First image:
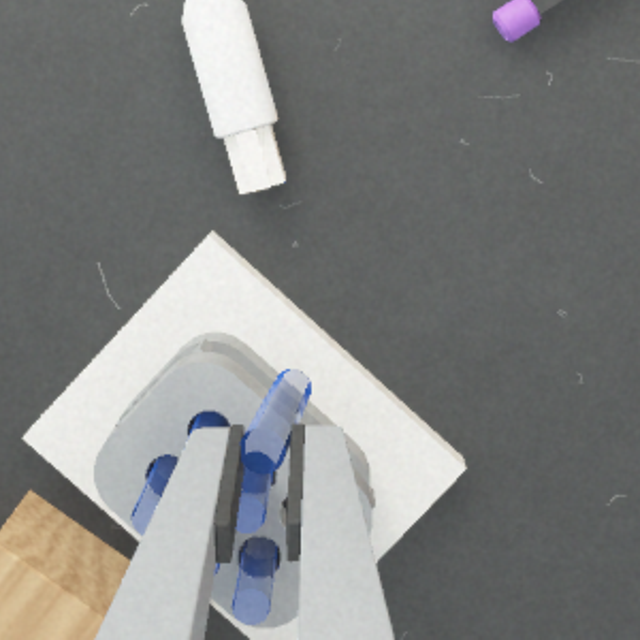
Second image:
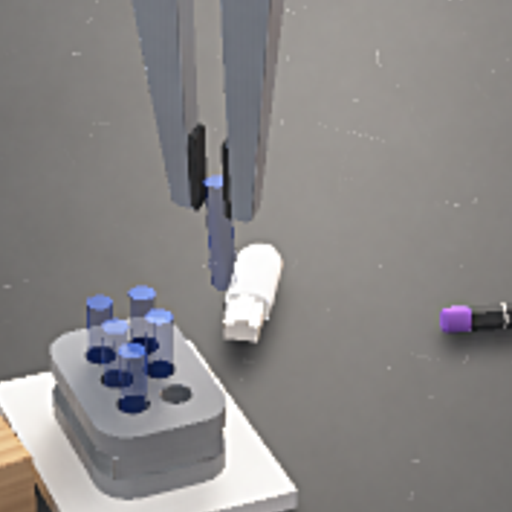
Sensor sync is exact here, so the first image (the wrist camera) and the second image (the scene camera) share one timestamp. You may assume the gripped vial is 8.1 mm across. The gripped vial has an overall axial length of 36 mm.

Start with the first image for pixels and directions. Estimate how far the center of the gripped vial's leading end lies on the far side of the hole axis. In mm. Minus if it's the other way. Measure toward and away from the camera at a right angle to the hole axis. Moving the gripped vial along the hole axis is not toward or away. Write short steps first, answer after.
The first image: tip at (293, 386), hole at (300, 514)
The second image: tip at (224, 285), hole at (176, 393)
Let g be the gap along the axis, d the offset away from the first image's camera, and s the offset to the right in the first image
s ≈ -5.0 mm
In the first image it looks -24.4 mm out along the axis: 0.45 g + 0.89 d + 0.02 s = -24.4
In the second image it looks 34.1 mm out along the axis: 0.82 g - 0.49 d - 0.31 s = 34.1
Solving: g = 18.0 mm, d = -36.4 mm
=> -36.4
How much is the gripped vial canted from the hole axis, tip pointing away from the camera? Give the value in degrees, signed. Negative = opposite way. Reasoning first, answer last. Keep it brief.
Tip at (293, 386)
30 mm back along its center line: (267, 439)
If it were straight, that would be at (284, 445)
The difference has a component of 4.3 px nearer to the camera
At about 5.48 px/mm, that's 4.3 / 5.48 = 0.8 mm
Its back end leans asin(0.8 / 30) = 2° that way, so its tip points further from the camera
=> 2
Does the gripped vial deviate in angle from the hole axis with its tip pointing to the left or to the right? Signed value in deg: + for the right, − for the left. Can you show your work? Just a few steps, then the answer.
Tip at (293, 386)
30 mm back along its center line: (267, 439)
If it were straight, that would be at (284, 445)
The difference has a component of 16.9 px to the left
At about 5.64 px/mm, that's 16.9 / 5.64 = 3.0 mm
Its back end leans asin(3.0 / 30) = 6° that way, so its tip points to the right
=> 6
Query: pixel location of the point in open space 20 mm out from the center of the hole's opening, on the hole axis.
(296, 560)
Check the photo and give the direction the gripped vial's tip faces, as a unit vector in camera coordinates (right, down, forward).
[0.10, -0.03, 0.99]
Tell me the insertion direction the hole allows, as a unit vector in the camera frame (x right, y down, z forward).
[0.00, -0.07, 1.00]
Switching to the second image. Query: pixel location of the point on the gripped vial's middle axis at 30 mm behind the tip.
(218, 197)
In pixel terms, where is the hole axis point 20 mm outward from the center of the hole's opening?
(176, 339)
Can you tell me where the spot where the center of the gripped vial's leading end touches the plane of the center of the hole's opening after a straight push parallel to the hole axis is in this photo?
(223, 333)
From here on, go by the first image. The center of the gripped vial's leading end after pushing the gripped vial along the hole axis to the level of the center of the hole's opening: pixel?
(297, 358)
